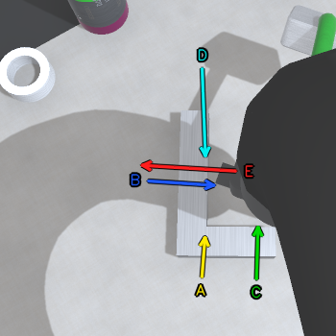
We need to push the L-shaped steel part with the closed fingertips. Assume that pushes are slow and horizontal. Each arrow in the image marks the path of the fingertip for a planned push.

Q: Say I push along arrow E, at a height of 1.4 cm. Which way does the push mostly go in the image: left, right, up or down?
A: left

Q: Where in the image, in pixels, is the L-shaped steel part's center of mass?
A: (208, 201)

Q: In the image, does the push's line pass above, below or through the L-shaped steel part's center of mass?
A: Above it

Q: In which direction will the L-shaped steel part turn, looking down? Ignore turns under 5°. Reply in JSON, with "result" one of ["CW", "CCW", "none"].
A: {"result": "CCW"}
